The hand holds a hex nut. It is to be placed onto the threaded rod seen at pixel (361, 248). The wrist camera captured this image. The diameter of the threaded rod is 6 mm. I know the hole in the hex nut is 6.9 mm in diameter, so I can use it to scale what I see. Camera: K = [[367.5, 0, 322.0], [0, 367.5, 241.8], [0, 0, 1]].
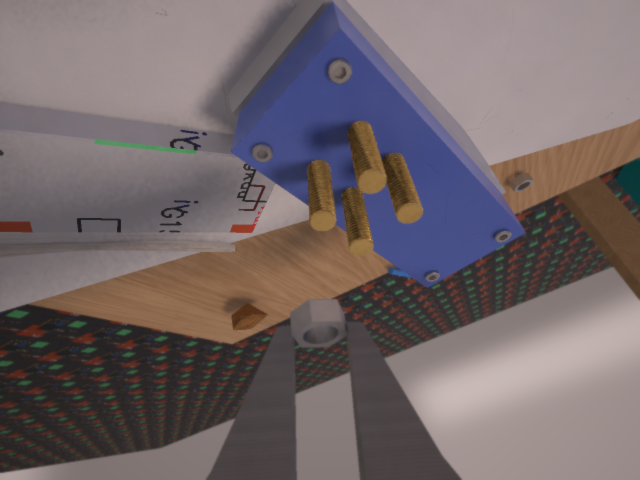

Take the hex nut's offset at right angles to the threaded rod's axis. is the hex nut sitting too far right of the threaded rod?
no

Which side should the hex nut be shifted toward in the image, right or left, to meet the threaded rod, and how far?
Right, 11.0 mm

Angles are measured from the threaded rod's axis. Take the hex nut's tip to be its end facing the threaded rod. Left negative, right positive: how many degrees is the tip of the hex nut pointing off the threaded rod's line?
-5°

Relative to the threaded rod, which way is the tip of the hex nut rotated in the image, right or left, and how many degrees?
Left, 5 degrees

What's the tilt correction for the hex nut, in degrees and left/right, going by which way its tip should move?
5° right

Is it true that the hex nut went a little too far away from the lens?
No

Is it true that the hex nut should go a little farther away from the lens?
Yes

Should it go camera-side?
No.
